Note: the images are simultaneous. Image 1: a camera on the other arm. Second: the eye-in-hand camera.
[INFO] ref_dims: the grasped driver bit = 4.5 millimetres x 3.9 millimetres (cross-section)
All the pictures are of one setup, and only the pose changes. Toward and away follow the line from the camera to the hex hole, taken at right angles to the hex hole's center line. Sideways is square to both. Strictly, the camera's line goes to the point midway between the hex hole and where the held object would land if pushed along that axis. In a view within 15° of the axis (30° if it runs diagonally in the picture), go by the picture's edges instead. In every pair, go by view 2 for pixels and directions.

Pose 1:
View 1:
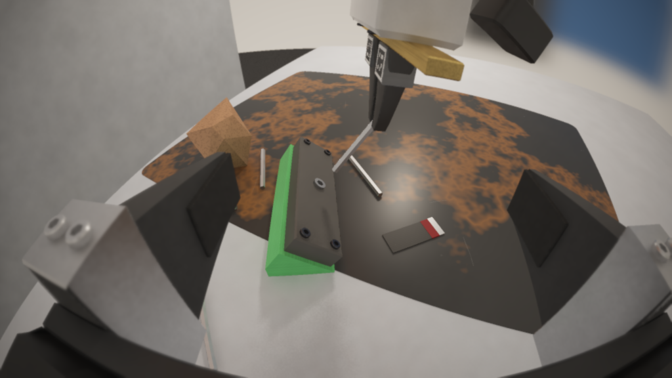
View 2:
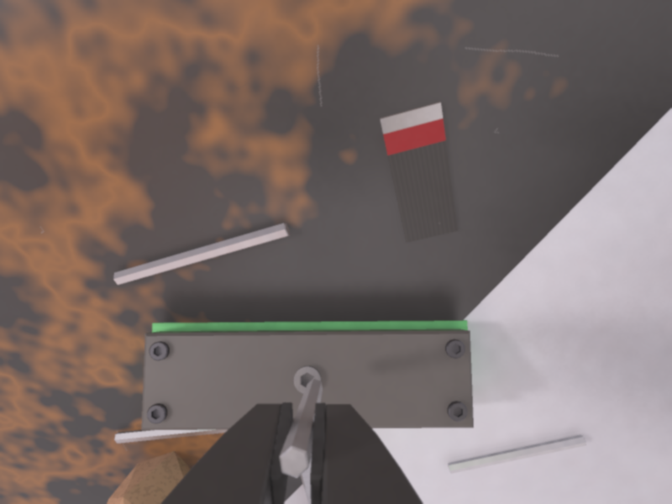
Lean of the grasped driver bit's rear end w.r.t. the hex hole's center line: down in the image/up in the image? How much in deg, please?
0.0 degrees

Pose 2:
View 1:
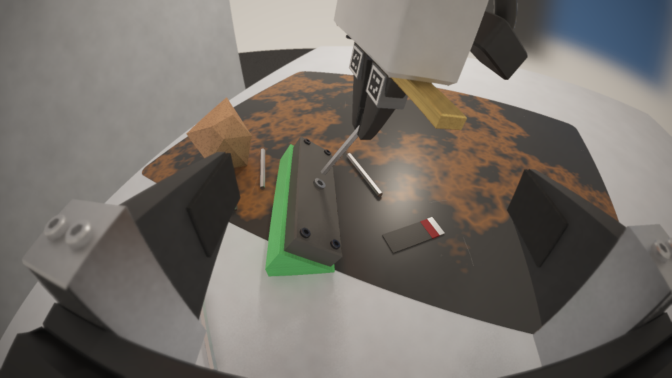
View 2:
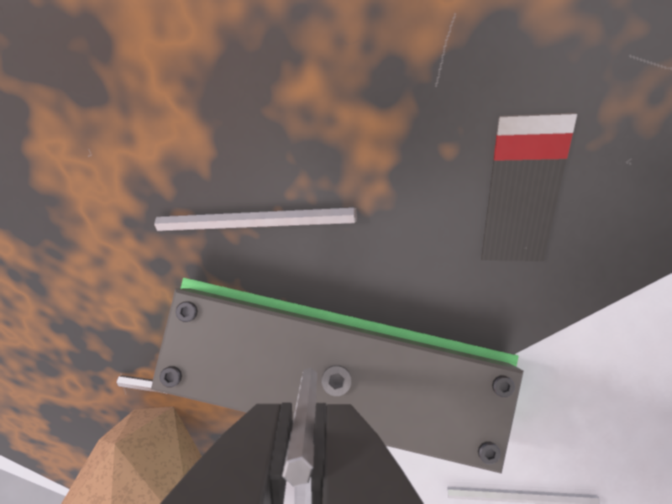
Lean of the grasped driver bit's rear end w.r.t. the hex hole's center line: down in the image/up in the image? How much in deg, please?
0.9 degrees down

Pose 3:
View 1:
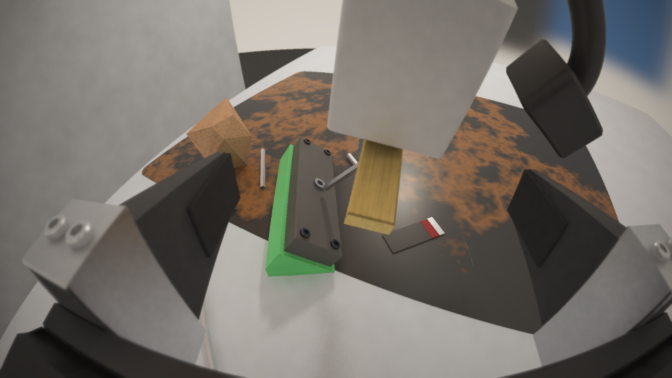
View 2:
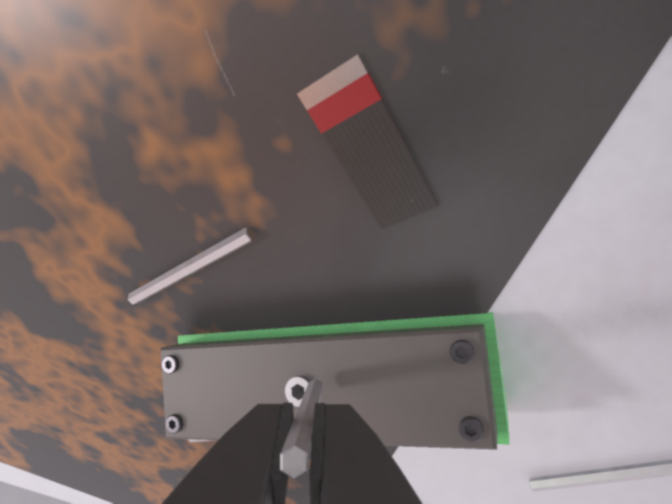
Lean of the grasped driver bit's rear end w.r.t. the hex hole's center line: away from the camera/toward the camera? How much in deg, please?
20.0 degrees toward

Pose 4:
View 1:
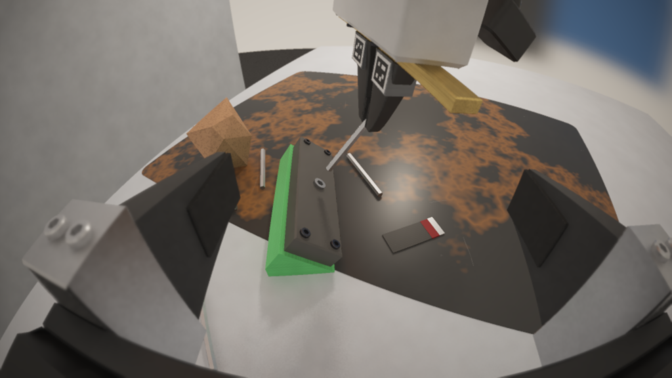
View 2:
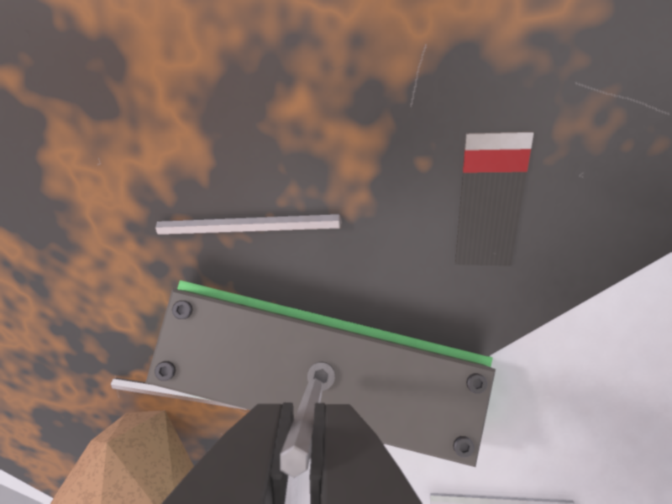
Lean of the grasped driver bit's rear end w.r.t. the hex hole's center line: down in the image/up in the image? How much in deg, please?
0.0 degrees
